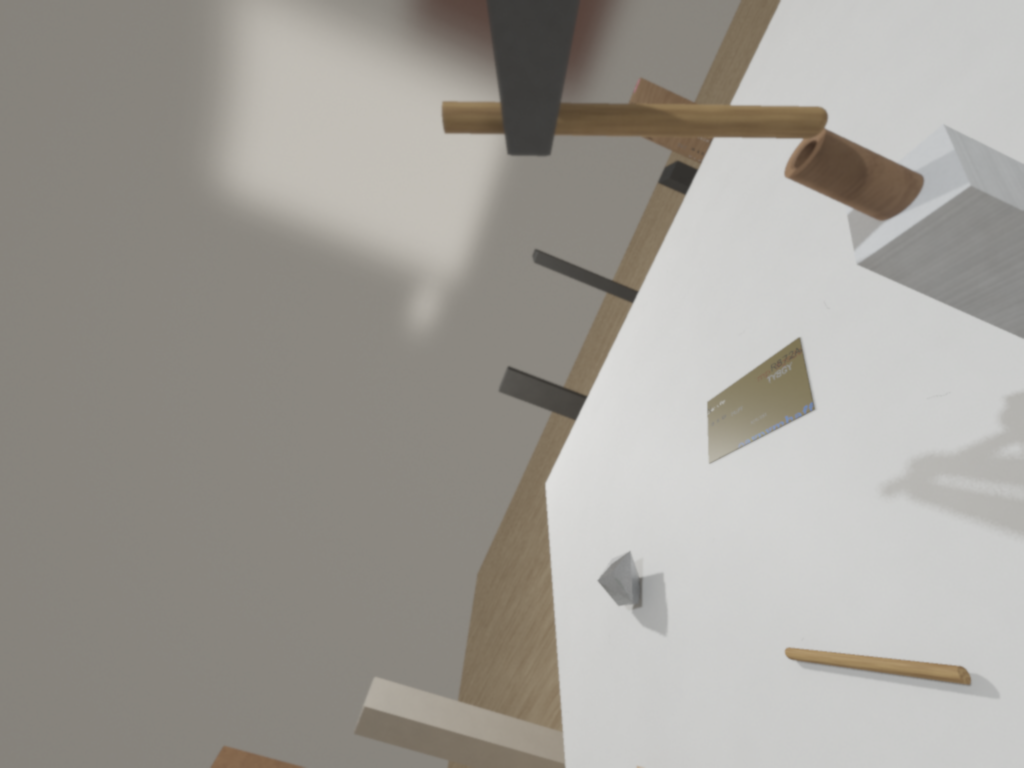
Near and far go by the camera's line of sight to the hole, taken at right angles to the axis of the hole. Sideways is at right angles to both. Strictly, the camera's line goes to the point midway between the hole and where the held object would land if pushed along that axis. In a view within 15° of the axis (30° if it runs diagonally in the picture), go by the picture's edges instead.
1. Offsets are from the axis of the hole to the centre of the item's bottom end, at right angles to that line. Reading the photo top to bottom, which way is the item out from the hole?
Toward the top

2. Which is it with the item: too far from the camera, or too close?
Too close to the camera, 5 mm.

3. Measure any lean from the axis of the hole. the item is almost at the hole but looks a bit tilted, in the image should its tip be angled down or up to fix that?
its tip should be angled down.

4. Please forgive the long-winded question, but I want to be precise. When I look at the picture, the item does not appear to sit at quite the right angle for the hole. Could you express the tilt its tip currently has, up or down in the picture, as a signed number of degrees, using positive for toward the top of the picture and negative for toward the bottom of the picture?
+19°

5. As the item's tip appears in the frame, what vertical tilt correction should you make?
Tip tilted down
